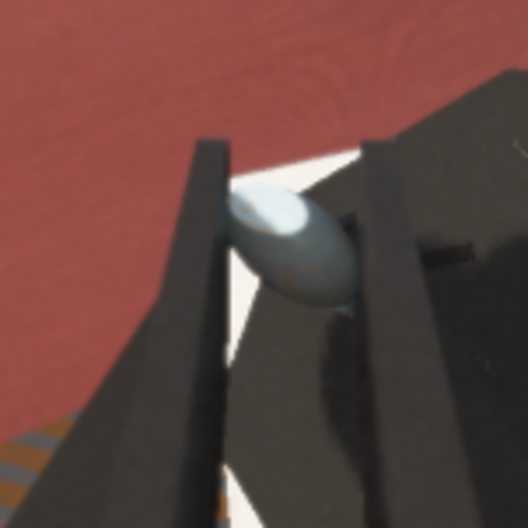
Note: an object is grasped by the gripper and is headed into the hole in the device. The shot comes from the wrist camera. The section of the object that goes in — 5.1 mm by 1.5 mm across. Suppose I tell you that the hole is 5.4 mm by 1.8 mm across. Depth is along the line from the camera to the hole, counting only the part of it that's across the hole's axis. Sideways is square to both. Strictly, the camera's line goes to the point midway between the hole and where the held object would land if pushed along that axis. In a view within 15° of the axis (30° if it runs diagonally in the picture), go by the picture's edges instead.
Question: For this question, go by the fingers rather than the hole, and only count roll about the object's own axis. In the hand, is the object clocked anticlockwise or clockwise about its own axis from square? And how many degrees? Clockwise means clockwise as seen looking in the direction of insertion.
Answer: Clockwise, 21°

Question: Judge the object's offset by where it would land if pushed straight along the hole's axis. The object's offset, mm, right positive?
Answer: -10 mm

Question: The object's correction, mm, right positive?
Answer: 10 mm

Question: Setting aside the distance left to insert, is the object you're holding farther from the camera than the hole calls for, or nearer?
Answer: Nearer

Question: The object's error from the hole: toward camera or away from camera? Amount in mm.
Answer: Toward camera, 6 mm.
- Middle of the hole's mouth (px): (442, 257)
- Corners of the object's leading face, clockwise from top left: (306, 284), (353, 300), (347, 314), (300, 298)
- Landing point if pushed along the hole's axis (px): (354, 358)
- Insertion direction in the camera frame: [0.15, 0.57, 0.81]
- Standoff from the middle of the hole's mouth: 10 mm
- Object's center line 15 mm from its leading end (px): (298, 254)
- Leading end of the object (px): (326, 299)

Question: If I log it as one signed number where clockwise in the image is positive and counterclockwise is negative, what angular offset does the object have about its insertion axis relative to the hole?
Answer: 31°
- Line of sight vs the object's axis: 15°

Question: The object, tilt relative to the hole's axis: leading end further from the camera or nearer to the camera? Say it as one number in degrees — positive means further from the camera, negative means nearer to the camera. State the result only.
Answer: 19

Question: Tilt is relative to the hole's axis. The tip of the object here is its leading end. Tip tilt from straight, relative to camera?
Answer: 19° away from the camera.
